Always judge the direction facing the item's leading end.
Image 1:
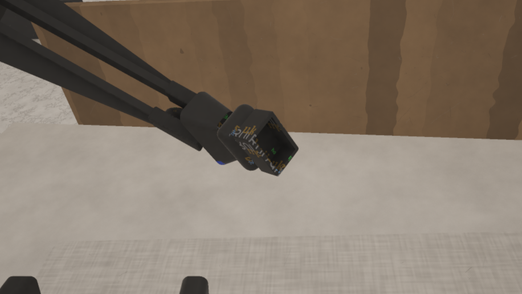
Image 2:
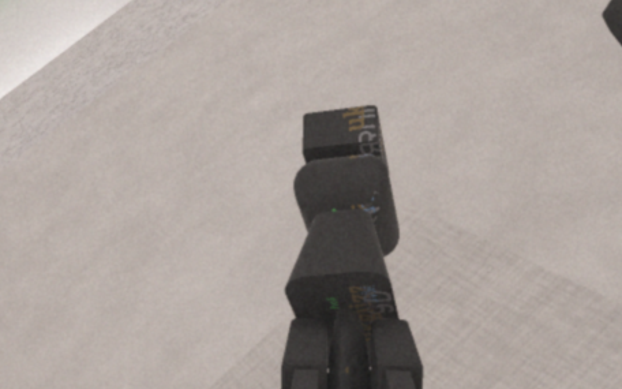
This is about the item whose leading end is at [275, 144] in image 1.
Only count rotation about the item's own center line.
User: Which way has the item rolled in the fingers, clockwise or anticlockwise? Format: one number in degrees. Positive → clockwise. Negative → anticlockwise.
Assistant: 10
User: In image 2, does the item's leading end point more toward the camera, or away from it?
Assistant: Away
